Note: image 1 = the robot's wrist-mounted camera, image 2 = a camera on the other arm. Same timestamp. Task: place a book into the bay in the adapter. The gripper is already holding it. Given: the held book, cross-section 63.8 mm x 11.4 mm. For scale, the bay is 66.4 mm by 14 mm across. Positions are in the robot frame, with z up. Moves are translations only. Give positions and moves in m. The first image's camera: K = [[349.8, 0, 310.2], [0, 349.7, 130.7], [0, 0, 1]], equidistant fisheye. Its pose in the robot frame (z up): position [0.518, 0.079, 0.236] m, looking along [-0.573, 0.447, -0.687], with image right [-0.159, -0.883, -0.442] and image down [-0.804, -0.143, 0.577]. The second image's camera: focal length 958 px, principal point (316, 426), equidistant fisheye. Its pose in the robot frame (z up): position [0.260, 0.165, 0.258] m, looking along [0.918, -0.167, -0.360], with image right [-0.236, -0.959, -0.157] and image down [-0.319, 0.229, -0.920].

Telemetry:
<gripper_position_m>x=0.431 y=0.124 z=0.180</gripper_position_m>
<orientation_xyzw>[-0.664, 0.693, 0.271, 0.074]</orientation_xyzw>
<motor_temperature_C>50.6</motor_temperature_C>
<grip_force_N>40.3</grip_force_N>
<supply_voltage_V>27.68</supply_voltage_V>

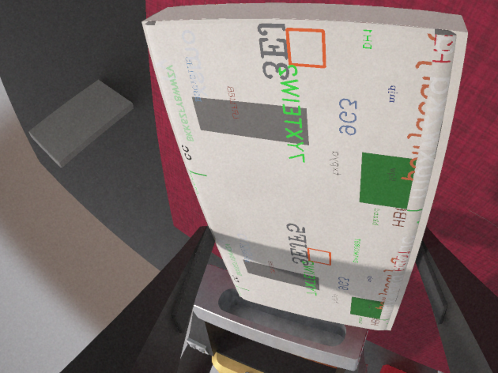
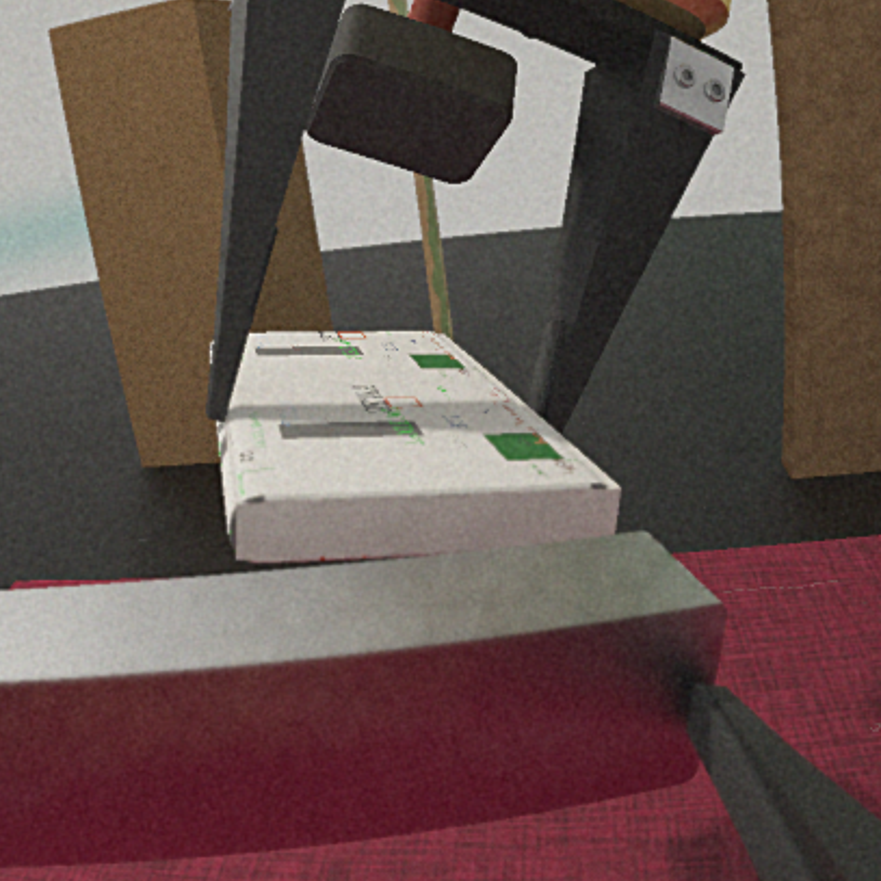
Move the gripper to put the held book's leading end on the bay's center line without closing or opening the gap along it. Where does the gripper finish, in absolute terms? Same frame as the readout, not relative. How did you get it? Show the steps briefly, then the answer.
Now at x=0.431 y=0.124 z=0.180
Move by x=0.002 y=0.019 z=0.002
x: 0.431 + 0.002 = 0.433
y: 0.124 + 0.019 = 0.143
z: 0.180 + 0.002 = 0.182
So: x=0.433 y=0.143 z=0.182
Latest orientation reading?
[-0.664, 0.693, 0.271, 0.074]
